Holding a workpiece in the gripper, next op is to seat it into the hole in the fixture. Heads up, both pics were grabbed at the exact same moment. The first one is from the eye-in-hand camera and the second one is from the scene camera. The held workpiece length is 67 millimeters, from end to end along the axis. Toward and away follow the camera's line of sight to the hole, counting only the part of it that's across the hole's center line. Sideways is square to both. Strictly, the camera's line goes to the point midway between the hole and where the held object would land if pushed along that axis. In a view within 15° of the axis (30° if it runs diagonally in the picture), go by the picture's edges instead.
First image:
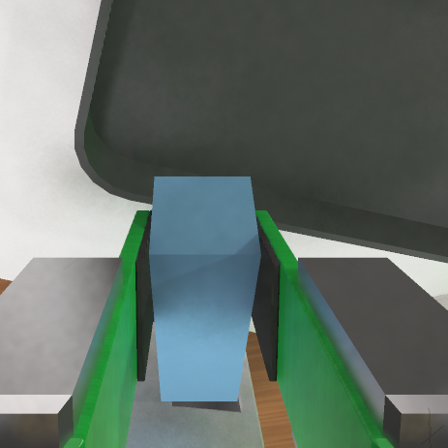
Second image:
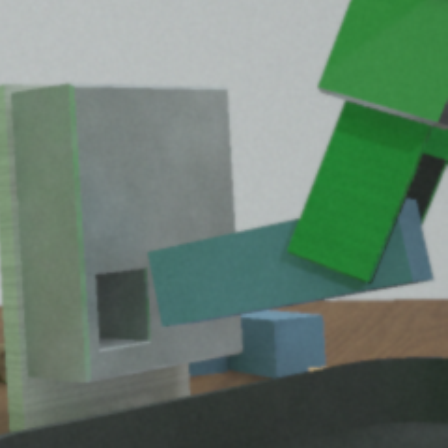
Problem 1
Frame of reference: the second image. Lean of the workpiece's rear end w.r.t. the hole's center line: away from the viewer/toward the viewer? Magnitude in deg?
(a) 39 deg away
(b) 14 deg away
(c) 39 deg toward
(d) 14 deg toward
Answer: b
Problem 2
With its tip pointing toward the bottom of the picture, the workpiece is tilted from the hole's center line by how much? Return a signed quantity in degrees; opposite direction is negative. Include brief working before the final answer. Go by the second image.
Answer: Tip at (170,288)
50 mm back along its center line: (346,253)
If it were straight, that would be at (329,290)
The difference has a component of 38.6 px toward the top of the picture
At about 3.86 px/mm, that's 38.6 / 3.86 = 10.0 mm
Its rear end leans asin(10.0 / 50) = 12° that way, so its tip points toward the bottom of the picture
Answer: 12
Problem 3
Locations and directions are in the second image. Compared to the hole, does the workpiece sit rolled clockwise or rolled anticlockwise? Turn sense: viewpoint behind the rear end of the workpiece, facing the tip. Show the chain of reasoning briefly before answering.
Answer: Across its tip, its midline runs from (163,252) to (177,325)
Matched to the hole, that would run from (162,252) to (178,325)
So it's rolled about 2° clockwise
Answer: Clockwise
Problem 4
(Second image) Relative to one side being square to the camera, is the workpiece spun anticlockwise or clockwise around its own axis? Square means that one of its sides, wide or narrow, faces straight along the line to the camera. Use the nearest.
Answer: Clockwise
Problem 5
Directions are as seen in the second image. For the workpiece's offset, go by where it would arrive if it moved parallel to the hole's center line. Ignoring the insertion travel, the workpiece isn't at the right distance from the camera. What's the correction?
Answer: Bring it closer to the camera.
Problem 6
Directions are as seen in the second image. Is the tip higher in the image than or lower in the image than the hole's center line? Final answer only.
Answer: Higher
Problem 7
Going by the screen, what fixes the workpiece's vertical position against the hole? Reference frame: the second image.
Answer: Bring it lower
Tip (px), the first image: (198,363)
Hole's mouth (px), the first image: (204,375)
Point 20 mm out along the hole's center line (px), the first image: (221,334)
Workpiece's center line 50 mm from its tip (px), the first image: (201,261)
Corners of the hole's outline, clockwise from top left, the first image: (169,343), (231,350), (241,410), (172,404)
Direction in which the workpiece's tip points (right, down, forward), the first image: [0.00, 0.75, 0.66]
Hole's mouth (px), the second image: (123,308)
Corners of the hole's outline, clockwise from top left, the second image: (96,274), (145,268), (150,341), (101,349)
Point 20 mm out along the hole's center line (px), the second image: (179,309)
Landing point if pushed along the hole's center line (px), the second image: (135,288)
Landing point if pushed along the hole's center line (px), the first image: (187,389)
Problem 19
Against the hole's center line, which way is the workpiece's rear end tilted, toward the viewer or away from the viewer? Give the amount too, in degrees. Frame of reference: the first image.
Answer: Toward, 16 deg
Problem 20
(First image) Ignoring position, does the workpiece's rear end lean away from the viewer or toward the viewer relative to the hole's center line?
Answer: Toward
